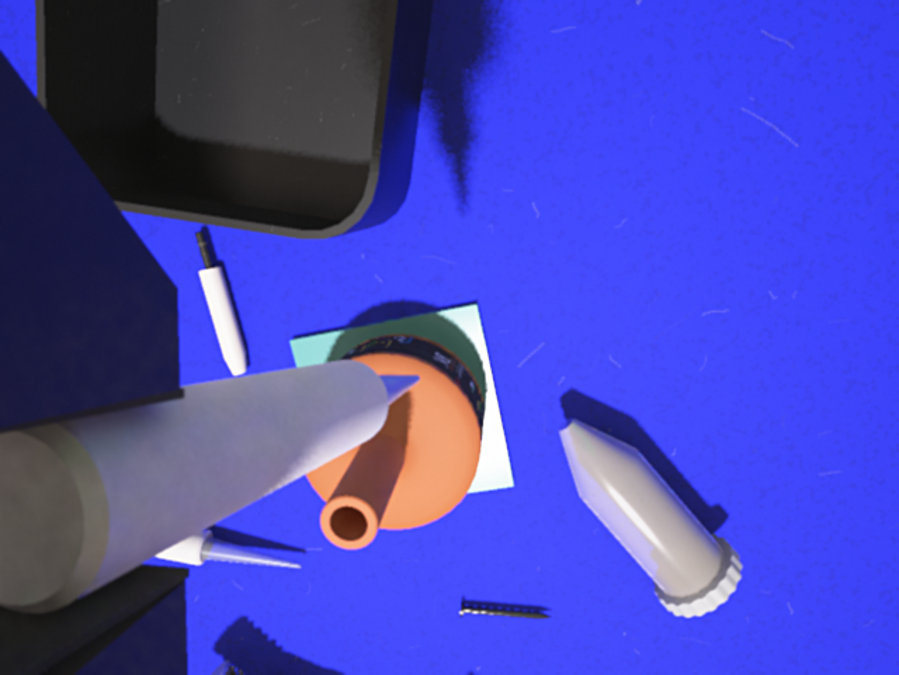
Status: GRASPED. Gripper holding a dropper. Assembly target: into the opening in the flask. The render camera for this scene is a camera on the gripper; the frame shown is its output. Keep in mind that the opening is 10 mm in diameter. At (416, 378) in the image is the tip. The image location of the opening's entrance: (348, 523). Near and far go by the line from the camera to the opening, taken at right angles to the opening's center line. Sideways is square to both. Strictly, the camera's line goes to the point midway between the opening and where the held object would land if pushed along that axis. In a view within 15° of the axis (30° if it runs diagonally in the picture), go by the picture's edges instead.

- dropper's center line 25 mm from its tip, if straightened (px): (395, 418)

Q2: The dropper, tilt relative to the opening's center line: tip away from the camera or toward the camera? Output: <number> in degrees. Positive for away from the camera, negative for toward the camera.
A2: 7
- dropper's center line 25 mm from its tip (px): (380, 391)

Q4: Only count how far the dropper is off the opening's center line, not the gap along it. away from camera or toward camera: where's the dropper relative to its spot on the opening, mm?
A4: toward camera, 45 mm

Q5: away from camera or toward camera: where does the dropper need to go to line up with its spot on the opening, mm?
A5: away from camera, 45 mm
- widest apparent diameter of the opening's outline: 39 px
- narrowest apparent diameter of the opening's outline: 35 px
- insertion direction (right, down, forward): [0.10, -0.23, 0.97]
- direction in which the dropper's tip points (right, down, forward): [0.22, -0.03, 0.98]
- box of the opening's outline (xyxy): [329, 505, 367, 541]

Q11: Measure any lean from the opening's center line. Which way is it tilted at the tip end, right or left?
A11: right
